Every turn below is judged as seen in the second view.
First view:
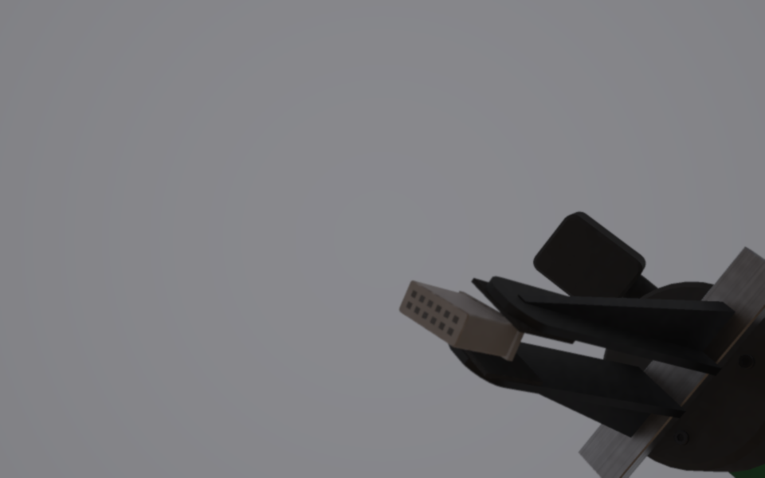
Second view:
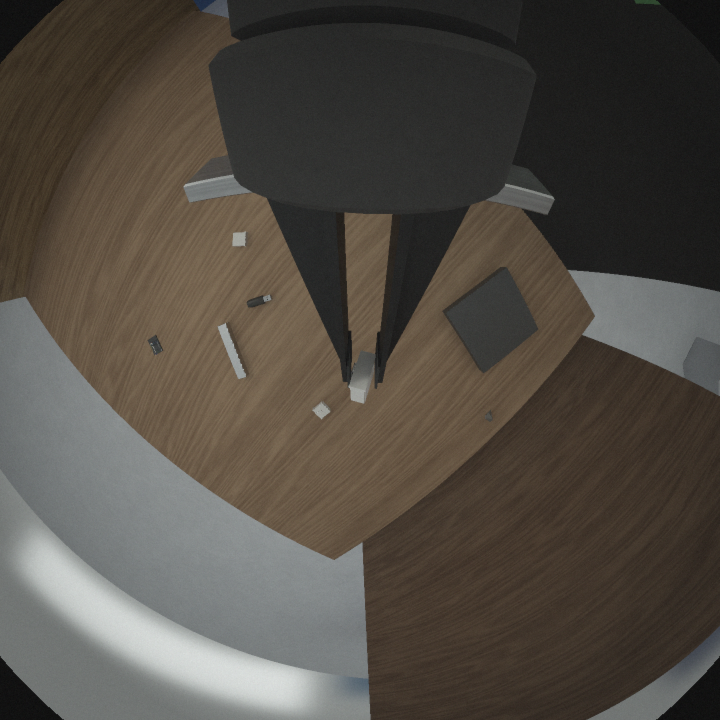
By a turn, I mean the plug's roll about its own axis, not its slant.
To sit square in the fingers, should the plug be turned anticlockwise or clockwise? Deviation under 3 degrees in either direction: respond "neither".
anticlockwise
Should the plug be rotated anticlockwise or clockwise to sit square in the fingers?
anticlockwise
